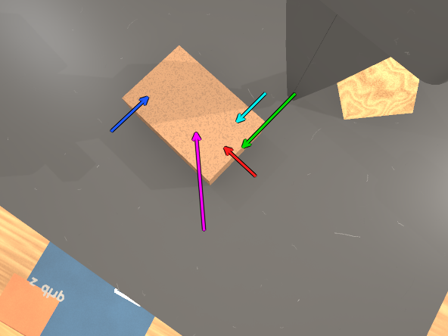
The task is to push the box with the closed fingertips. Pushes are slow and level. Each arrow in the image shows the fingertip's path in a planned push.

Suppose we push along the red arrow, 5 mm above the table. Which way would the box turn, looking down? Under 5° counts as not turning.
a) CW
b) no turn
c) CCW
b
